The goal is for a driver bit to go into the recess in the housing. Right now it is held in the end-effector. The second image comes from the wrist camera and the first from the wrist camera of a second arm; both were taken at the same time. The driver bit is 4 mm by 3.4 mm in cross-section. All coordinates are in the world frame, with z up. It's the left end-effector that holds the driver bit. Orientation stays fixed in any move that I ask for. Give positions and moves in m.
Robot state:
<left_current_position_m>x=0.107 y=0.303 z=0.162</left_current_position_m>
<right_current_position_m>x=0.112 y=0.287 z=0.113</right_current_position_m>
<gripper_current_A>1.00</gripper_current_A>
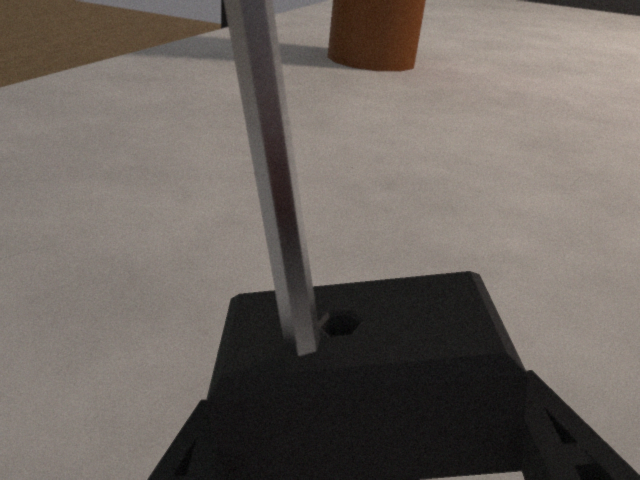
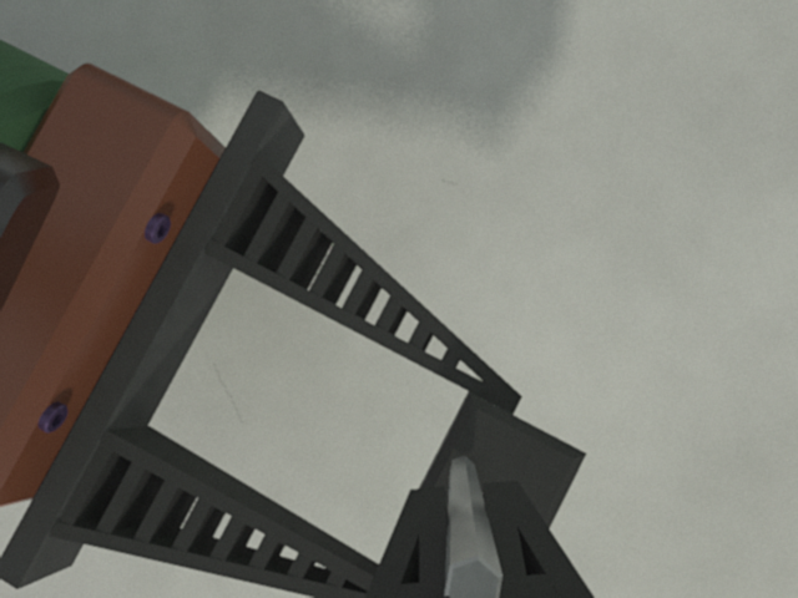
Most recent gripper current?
1.00 A
